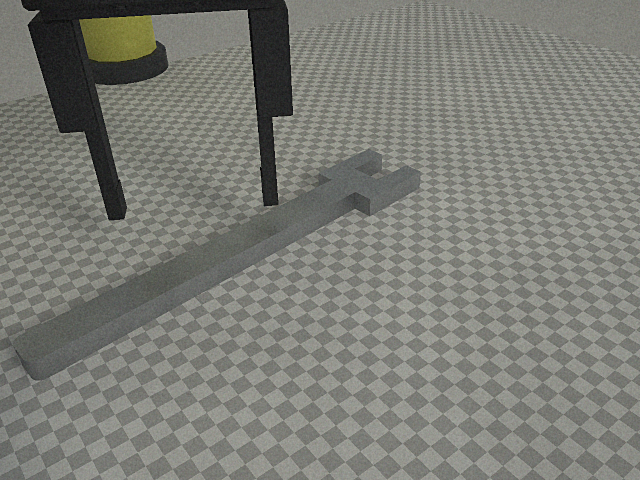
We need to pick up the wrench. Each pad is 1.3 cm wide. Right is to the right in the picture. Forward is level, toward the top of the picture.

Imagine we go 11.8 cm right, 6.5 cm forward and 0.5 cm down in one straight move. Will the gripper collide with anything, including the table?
No
